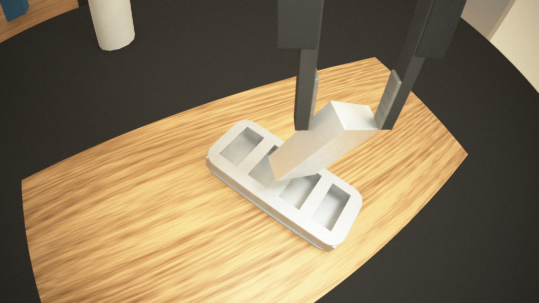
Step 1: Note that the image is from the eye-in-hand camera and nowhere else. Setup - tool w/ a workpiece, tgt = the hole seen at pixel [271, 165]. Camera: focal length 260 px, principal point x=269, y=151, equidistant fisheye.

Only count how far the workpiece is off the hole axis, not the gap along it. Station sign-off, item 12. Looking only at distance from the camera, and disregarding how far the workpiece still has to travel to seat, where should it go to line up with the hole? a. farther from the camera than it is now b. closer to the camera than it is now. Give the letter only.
a

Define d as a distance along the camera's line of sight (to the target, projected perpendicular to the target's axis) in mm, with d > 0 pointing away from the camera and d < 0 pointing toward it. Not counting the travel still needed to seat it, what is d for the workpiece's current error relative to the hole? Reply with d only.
-9.2

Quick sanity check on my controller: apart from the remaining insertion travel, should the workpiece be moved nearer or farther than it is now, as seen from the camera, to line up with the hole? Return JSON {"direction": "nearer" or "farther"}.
{"direction": "farther"}

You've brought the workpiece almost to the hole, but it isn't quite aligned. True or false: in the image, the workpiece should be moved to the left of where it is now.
True

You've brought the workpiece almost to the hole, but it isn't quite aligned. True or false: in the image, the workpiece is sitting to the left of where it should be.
False

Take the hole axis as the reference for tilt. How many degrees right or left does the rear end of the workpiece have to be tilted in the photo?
20° left.

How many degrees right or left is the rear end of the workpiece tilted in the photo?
20° right.

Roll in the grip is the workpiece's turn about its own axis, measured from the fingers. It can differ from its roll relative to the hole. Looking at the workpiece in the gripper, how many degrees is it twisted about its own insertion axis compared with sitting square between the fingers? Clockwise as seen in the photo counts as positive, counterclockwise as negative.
-21°

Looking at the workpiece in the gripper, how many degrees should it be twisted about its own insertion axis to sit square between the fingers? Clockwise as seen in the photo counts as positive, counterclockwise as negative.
21°

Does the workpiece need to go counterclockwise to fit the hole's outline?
Yes
